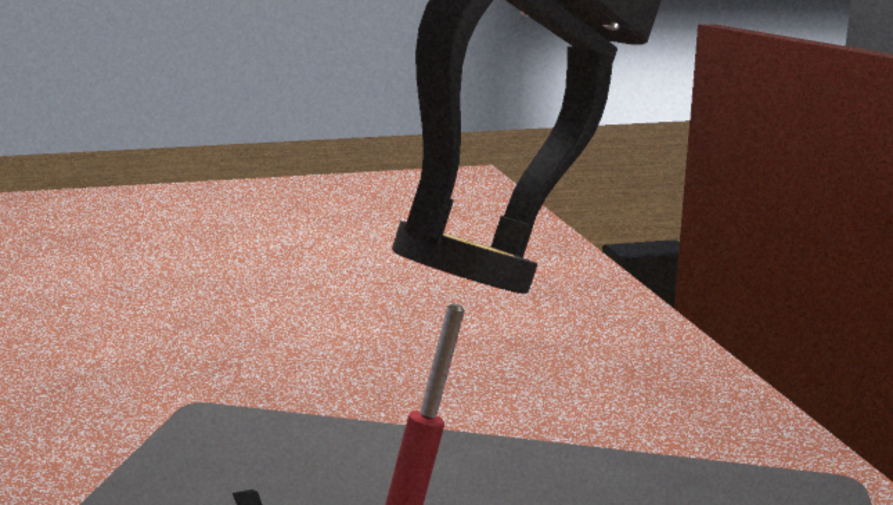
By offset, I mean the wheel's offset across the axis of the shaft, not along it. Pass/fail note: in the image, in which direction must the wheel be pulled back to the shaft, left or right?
Right
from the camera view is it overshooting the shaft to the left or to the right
to the left
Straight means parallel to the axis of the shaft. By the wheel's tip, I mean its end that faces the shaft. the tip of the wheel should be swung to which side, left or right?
right
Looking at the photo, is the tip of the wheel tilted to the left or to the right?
To the left.
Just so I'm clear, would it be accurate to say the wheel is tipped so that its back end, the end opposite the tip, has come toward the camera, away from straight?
No
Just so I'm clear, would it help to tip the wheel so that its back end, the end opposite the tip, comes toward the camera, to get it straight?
Yes
